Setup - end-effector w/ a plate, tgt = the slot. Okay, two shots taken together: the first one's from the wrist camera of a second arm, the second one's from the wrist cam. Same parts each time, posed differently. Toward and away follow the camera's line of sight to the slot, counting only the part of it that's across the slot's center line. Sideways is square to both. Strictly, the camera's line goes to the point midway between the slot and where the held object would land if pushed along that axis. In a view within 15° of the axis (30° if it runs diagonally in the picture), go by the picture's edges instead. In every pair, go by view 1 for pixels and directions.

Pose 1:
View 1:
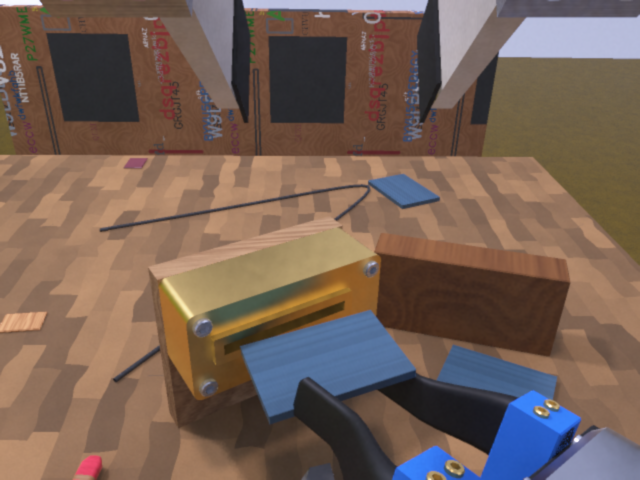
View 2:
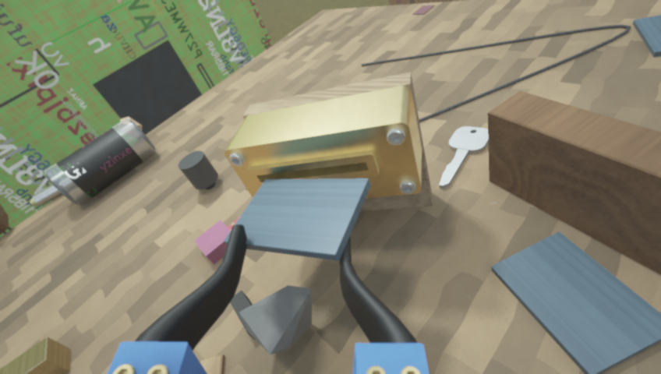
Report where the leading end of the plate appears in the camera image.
(307, 330)
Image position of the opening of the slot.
(287, 326)
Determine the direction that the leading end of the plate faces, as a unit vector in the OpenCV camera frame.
[-0.36, -0.47, 0.81]

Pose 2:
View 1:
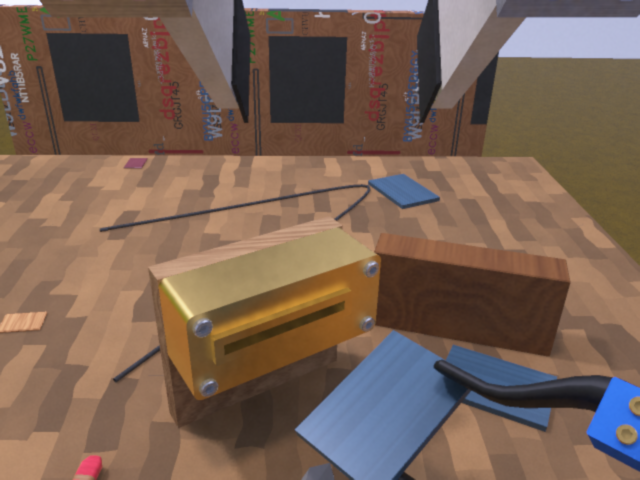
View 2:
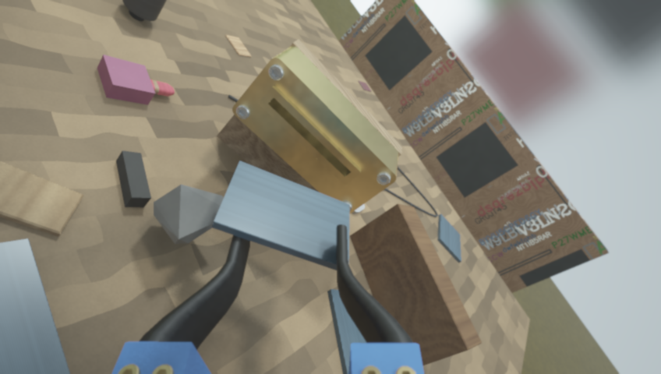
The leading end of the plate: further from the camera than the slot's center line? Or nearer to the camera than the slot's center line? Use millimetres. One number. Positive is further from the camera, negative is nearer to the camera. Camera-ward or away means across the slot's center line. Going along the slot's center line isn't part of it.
9
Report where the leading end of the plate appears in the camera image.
(347, 379)
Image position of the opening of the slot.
(287, 326)
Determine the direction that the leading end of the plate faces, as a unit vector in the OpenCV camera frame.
[-0.70, -0.36, 0.62]

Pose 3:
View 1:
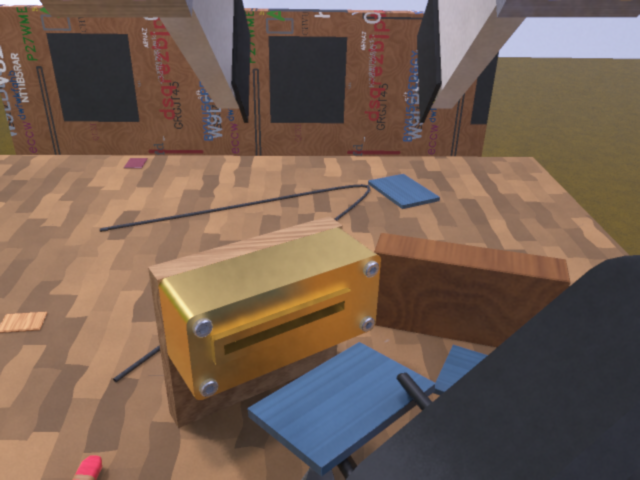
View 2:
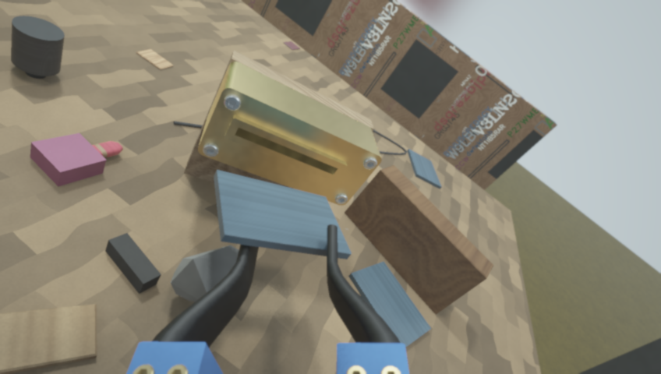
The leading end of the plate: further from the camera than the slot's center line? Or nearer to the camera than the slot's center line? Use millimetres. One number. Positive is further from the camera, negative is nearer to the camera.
1
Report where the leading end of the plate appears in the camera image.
(307, 376)
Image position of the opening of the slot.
(287, 326)
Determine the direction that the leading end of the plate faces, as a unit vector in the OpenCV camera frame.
[-0.67, -0.27, 0.69]

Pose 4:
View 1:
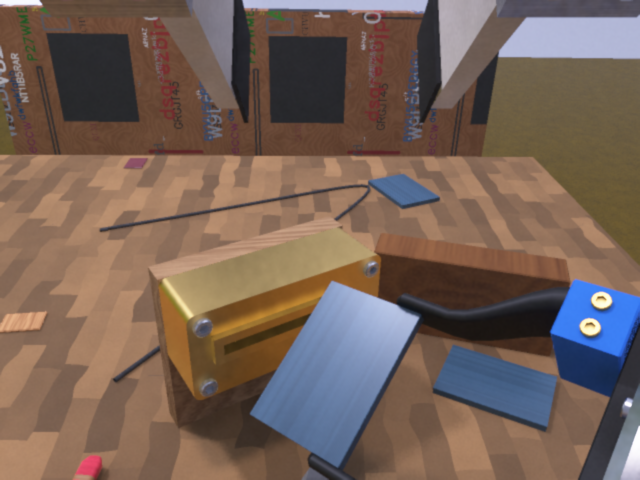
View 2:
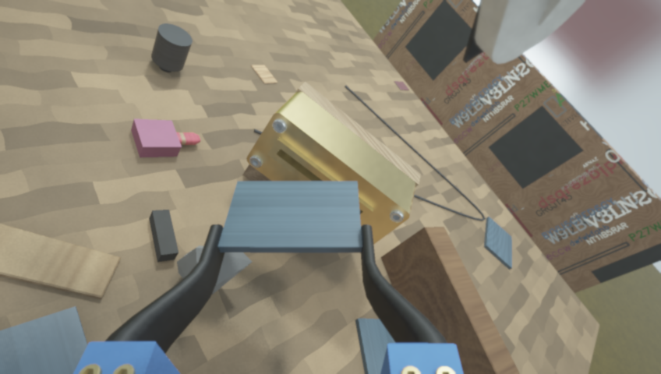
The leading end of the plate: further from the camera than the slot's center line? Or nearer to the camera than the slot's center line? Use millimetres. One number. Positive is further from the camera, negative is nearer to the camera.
-15
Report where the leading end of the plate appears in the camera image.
(294, 346)
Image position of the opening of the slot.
(287, 326)
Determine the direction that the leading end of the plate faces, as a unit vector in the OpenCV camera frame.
[-0.77, -0.25, 0.59]

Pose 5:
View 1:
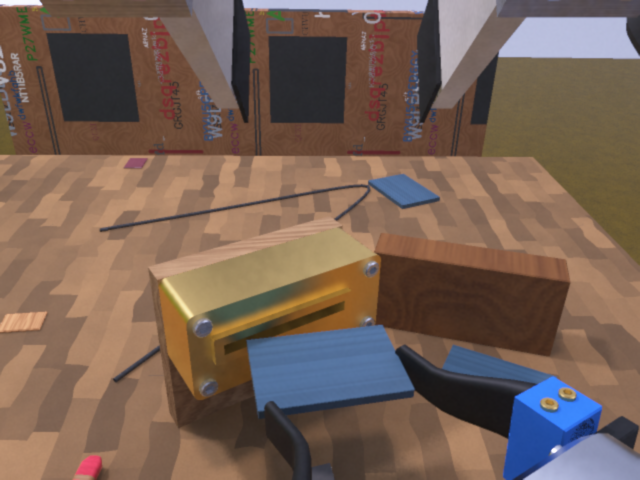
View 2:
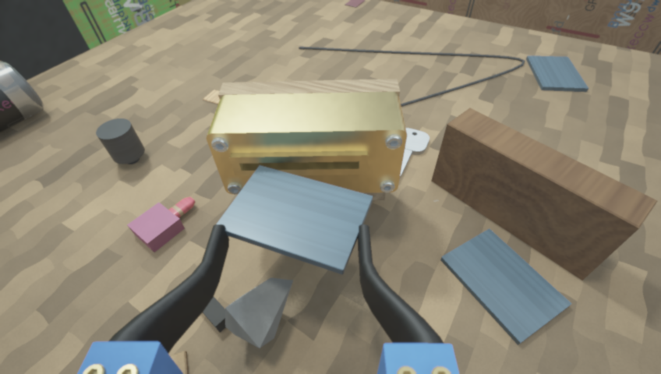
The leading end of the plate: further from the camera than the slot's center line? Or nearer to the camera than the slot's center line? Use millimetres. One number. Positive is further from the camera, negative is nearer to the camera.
4
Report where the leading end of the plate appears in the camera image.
(315, 335)
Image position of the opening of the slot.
(287, 326)
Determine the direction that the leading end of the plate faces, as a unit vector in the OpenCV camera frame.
[-0.21, -0.48, 0.85]
